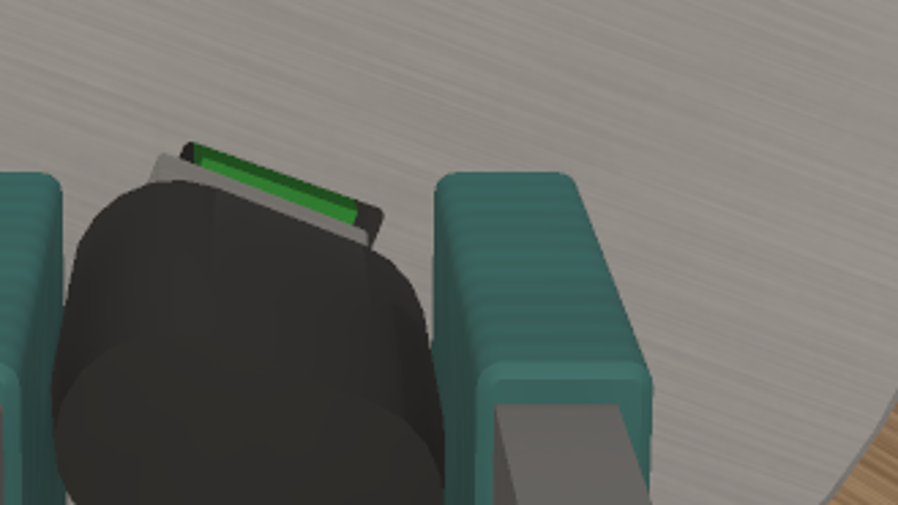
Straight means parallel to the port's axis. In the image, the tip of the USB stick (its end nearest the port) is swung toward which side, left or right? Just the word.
right
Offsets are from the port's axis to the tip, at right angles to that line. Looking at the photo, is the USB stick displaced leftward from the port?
Yes
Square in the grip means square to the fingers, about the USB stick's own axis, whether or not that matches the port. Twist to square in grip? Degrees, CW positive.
-22°
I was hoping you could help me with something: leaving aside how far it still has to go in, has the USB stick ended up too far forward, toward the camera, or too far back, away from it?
forward
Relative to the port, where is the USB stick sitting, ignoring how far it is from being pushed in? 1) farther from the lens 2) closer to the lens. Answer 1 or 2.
2
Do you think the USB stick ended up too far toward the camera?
Yes
